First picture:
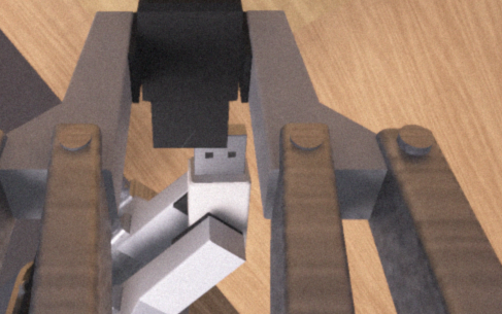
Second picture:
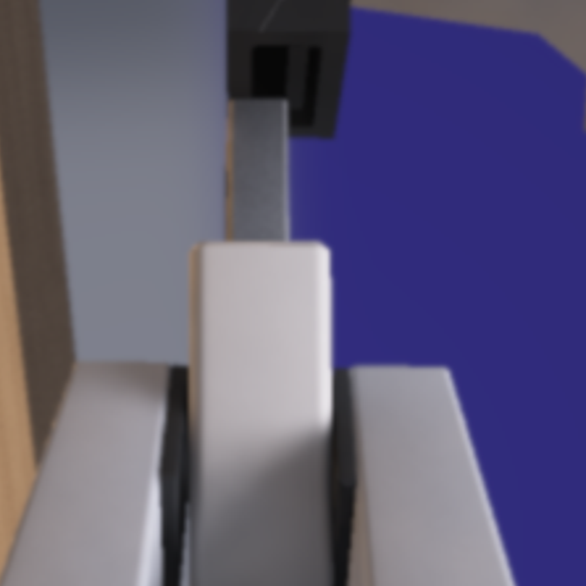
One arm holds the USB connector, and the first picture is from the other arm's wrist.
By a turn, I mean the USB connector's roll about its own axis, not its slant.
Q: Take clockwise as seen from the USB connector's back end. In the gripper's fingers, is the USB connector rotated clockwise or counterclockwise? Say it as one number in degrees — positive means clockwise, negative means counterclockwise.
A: 2
